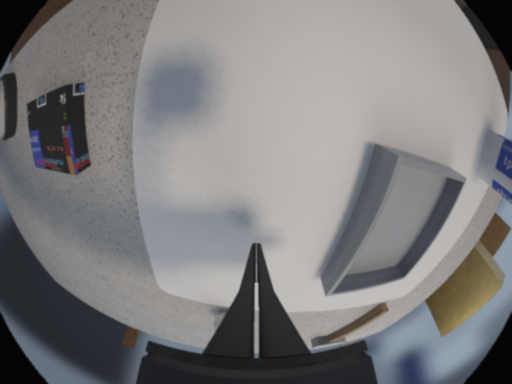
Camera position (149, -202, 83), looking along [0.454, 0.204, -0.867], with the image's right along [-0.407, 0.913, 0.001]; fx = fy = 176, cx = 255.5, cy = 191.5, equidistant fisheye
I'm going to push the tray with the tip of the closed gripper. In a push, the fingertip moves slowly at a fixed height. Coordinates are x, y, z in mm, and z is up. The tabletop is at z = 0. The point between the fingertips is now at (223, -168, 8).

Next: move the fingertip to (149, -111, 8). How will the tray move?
It slides, and turns clockwise by about 15° (seen from above).
